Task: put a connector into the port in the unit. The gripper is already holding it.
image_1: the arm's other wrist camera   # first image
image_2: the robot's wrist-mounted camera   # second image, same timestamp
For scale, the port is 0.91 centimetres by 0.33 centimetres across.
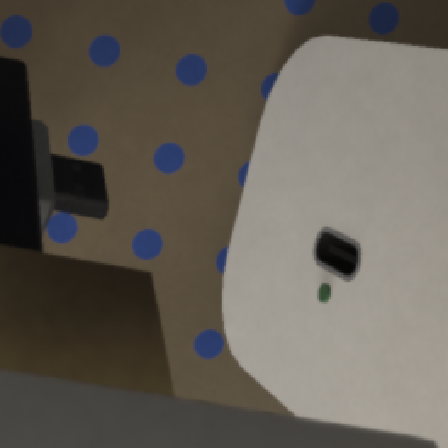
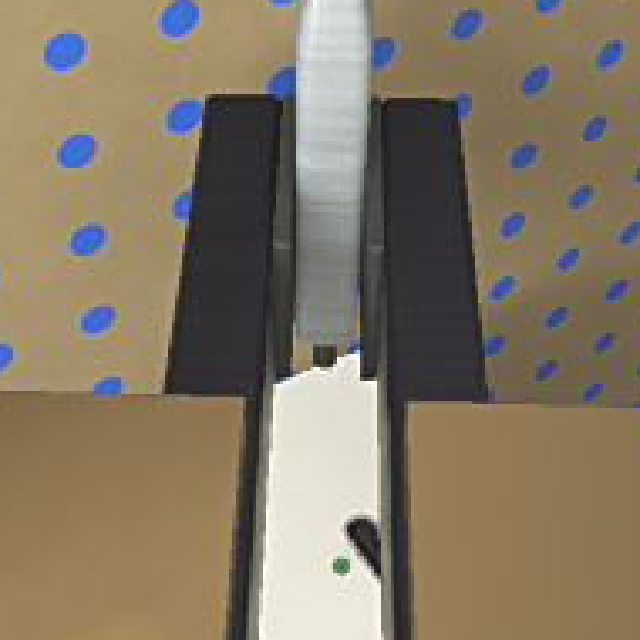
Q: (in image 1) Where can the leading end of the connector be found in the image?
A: (102, 191)
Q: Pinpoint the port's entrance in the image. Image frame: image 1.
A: (336, 253)
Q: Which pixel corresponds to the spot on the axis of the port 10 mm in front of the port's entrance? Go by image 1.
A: (248, 236)
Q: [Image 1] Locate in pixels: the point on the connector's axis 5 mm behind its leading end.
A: (60, 183)
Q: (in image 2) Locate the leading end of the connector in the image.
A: (325, 341)
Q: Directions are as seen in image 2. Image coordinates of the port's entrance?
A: (375, 549)
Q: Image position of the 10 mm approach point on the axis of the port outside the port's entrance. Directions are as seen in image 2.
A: (379, 495)
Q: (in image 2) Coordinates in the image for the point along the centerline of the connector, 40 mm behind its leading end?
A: (335, 21)
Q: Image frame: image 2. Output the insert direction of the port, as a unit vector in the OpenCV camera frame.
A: [-0.01, 0.76, 0.65]
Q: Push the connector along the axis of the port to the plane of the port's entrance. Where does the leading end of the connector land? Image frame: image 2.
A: (322, 473)
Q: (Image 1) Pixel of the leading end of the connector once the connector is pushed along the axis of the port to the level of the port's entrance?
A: (289, 226)
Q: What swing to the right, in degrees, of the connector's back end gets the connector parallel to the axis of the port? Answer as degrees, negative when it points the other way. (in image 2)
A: -0.3
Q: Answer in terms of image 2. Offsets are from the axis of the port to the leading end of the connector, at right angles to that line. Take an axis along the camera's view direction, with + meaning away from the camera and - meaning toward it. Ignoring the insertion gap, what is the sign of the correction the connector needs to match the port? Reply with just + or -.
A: -
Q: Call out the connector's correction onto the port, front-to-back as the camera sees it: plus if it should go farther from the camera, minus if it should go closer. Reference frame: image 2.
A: -10 mm
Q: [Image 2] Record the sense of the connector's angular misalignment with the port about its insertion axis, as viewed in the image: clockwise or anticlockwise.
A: clockwise
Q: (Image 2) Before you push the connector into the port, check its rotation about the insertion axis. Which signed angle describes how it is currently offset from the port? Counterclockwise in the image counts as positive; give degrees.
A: -32.0°
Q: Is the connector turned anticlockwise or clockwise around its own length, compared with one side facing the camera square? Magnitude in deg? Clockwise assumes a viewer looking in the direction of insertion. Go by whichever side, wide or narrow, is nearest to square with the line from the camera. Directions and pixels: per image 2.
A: Anticlockwise, 0.3°
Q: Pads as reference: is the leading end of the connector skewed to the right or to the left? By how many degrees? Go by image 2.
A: Left, 0.4°
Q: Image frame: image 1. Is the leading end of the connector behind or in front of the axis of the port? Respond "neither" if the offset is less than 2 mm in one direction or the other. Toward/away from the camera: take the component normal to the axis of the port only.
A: Behind
